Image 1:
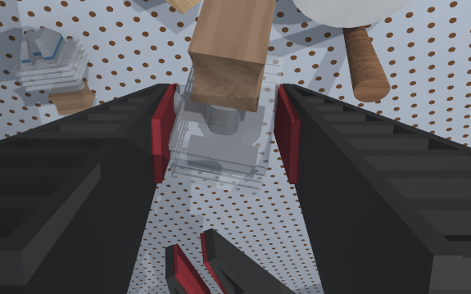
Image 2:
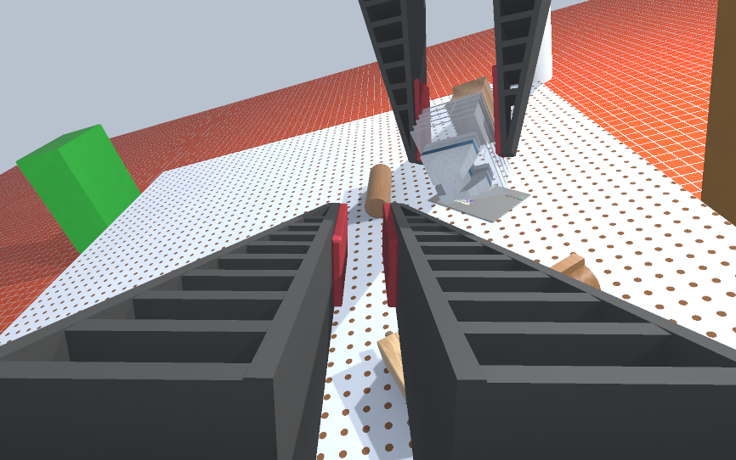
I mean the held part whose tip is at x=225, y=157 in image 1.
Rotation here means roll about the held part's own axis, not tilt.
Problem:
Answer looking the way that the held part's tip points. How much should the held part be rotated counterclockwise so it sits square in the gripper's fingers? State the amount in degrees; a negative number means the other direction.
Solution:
11
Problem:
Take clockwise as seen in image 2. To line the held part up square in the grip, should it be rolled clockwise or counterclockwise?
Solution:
clockwise
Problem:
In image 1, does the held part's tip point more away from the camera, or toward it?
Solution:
away
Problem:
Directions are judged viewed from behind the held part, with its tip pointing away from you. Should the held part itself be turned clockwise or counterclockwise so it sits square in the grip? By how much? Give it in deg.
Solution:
11 degrees counterclockwise
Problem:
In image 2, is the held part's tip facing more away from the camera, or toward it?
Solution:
toward
